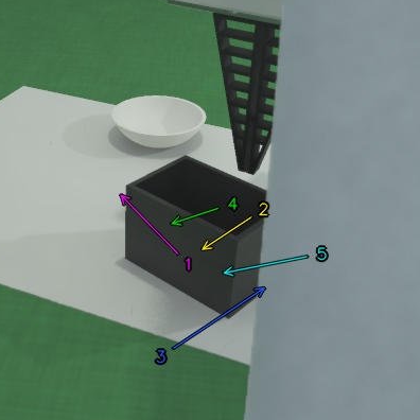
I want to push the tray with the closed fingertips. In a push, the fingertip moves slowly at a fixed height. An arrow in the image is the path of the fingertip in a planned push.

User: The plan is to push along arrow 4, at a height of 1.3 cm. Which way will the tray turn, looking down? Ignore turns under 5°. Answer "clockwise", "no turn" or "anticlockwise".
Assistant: anticlockwise
